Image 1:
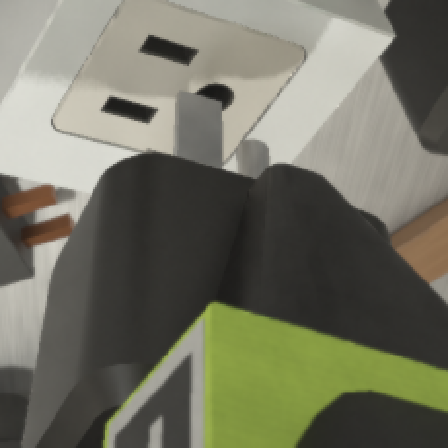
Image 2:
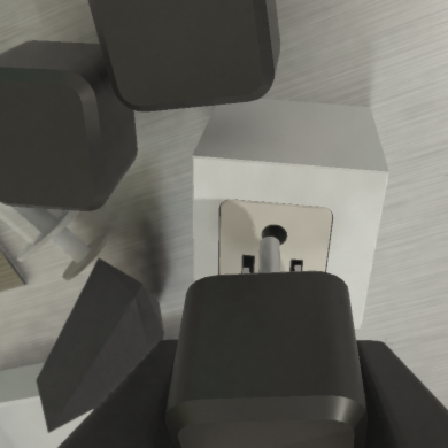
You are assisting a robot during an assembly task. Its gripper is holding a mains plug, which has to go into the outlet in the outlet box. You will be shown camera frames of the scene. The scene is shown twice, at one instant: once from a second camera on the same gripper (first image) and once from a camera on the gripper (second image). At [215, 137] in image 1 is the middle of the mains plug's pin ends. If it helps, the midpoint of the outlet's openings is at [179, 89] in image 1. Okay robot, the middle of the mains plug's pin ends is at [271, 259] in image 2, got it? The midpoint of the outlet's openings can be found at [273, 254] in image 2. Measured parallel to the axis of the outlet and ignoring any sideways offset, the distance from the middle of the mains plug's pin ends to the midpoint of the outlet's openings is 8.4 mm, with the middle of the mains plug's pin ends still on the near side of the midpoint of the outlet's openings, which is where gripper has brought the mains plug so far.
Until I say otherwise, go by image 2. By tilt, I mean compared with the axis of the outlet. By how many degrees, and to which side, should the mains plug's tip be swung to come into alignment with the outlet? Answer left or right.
5 degrees, right
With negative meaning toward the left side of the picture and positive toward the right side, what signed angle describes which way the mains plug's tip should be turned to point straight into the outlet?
+5°
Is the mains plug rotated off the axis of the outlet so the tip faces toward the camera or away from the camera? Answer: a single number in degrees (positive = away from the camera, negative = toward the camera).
-9
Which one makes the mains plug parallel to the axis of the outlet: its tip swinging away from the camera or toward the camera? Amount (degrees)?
Away, 9 degrees
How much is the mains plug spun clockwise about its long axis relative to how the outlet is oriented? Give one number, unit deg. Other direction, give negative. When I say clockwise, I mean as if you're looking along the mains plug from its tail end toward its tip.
-7
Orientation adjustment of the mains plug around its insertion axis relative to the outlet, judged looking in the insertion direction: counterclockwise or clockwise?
clockwise
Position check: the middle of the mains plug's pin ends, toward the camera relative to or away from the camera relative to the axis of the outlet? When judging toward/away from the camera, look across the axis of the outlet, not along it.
Toward
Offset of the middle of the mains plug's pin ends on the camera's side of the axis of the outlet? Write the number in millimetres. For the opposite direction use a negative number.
4.4
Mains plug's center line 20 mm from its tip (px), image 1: [215, 255]
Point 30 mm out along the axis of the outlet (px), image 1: [215, 260]
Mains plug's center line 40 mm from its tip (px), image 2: [270, 422]
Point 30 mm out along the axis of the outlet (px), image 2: [263, 339]
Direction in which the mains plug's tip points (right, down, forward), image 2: [0.01, -0.60, 0.80]
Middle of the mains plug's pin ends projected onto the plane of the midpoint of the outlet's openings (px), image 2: [273, 240]
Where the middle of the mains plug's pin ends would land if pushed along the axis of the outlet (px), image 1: [205, 96]
